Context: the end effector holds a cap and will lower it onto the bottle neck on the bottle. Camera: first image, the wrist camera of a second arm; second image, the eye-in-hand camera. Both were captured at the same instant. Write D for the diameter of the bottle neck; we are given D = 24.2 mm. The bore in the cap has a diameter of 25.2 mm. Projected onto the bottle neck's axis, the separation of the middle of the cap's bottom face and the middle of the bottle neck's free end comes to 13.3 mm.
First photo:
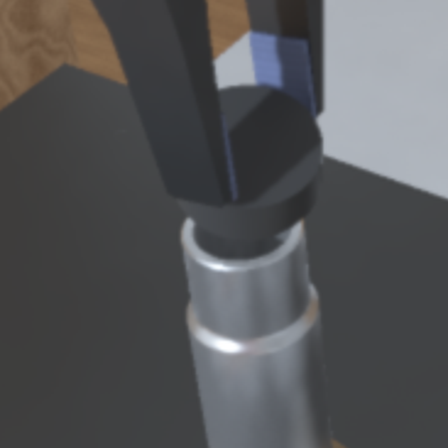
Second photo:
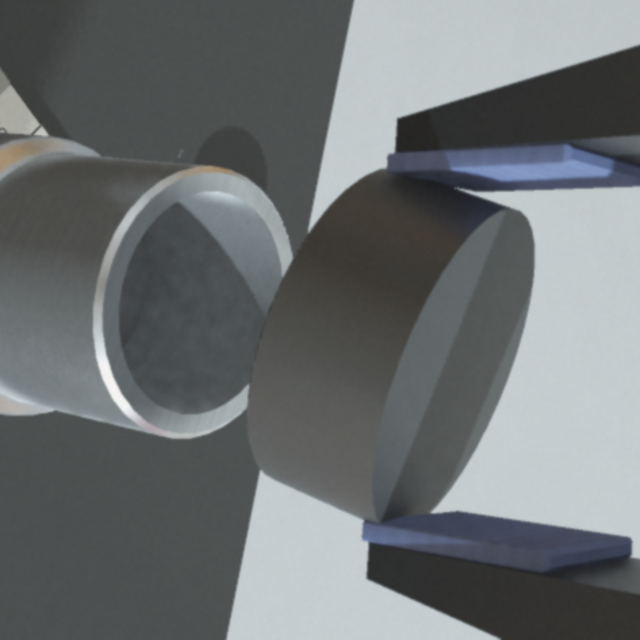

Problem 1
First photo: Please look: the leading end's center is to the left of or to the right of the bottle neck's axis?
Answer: Right
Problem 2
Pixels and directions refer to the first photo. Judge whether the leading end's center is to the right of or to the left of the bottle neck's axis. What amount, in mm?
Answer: 2.1 mm right
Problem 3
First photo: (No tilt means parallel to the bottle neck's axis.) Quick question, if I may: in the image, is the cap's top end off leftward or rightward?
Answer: It is off 4° rightward.
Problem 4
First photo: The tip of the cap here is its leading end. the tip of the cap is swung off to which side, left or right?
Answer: left
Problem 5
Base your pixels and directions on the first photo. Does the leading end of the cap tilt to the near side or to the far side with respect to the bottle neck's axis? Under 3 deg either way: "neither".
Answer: Far side
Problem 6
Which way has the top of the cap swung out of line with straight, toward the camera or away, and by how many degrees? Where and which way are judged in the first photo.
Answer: Toward the camera, 18°
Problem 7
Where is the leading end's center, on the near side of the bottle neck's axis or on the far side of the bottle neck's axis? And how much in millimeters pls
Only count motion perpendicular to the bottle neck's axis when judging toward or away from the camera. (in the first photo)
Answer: 1.6 mm to the near side
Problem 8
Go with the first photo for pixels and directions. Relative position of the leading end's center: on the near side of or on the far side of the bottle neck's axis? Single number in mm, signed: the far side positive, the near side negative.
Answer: -1.6
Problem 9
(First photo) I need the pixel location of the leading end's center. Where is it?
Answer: (247, 179)
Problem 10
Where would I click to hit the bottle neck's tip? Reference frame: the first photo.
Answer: (242, 227)
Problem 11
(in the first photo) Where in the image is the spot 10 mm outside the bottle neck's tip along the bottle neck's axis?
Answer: (237, 188)
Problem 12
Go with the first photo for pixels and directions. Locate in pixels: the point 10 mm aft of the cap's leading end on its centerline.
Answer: (247, 148)
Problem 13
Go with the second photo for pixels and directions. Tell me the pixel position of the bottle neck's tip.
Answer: (206, 303)
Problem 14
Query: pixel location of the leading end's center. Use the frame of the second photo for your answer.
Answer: (343, 324)
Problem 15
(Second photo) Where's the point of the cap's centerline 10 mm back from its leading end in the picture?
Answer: (447, 365)
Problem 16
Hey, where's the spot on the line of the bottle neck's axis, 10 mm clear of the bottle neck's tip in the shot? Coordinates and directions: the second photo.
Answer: (293, 317)
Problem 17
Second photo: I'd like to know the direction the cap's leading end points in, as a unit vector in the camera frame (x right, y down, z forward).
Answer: [-0.90, -0.32, 0.31]
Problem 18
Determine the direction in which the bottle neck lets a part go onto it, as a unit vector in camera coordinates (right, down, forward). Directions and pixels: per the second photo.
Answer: [-0.85, -0.09, 0.52]
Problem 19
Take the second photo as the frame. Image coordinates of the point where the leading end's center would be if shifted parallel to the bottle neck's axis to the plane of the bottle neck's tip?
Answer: (228, 305)
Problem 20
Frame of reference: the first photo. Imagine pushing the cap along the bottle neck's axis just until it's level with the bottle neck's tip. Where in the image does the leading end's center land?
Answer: (254, 231)
